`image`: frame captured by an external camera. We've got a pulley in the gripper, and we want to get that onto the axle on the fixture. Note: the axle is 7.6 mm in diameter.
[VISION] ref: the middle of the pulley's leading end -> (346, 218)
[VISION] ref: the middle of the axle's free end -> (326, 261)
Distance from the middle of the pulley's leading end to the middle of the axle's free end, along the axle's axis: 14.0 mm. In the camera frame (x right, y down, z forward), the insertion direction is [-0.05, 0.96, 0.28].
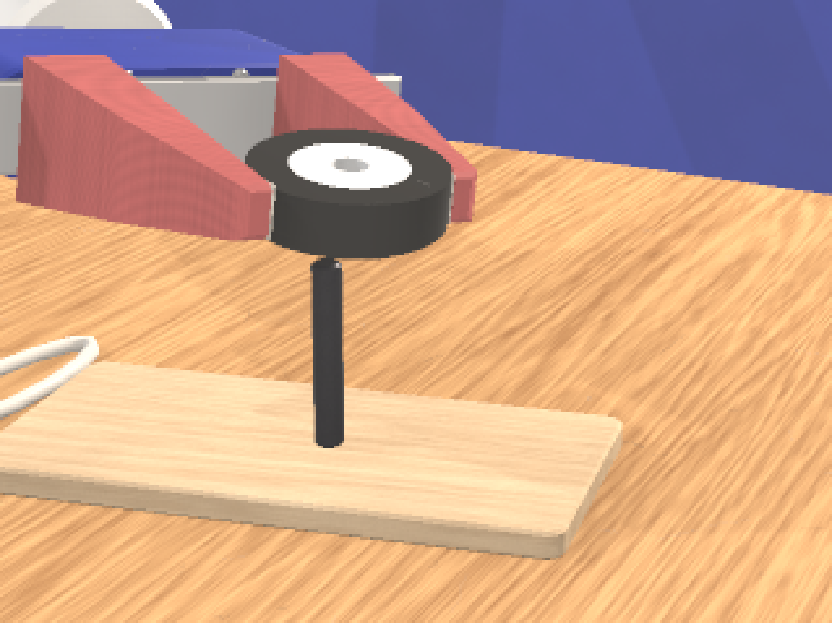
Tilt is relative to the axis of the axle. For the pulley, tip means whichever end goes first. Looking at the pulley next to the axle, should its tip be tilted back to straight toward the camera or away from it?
Its tip should be tilted back toward the camera.

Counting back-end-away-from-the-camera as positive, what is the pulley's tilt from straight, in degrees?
-5 degrees

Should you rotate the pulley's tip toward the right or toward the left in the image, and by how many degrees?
Toward the right, 5°

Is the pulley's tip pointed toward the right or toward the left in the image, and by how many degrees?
Toward the left, 5°

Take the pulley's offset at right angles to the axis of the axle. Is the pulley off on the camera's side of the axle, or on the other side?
the camera's side

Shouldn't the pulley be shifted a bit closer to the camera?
No

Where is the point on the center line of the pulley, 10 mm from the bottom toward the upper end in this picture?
(349, 180)

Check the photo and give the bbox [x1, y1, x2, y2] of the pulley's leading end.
[242, 180, 447, 260]

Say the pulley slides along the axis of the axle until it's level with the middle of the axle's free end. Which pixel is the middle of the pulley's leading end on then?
(347, 272)

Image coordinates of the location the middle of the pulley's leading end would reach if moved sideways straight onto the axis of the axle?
(325, 208)

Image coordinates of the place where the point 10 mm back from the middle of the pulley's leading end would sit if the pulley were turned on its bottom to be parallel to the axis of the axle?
(345, 179)
